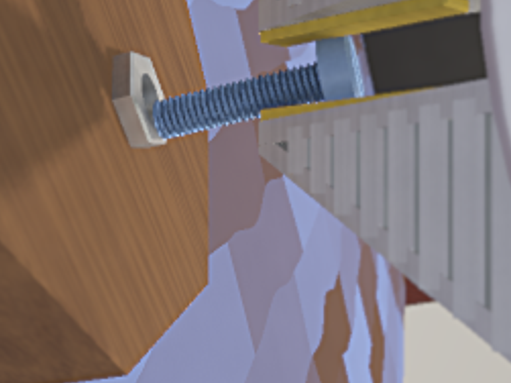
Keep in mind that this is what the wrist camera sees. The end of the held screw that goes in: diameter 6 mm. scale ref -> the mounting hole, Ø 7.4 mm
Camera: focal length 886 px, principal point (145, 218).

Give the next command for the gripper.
Move the held screw 3.4 mm toward the top of the picture and 1.1 mm toward the viewer. Then push it straight in.
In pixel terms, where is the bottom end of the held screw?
(159, 120)
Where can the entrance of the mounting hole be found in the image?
(150, 98)
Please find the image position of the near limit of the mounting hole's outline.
(143, 99)
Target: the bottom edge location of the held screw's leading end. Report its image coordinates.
(164, 139)
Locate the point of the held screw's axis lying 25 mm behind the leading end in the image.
(330, 79)
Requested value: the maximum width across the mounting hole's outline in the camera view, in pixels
52 px
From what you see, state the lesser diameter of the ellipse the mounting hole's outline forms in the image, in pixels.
15 px
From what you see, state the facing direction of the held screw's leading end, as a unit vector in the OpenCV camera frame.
[-0.93, 0.19, 0.33]
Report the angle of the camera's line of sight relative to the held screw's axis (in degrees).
73°
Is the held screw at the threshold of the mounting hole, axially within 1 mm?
yes
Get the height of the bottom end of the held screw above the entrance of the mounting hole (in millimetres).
0.1 mm
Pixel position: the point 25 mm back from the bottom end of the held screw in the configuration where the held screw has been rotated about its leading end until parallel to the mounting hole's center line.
(330, 79)
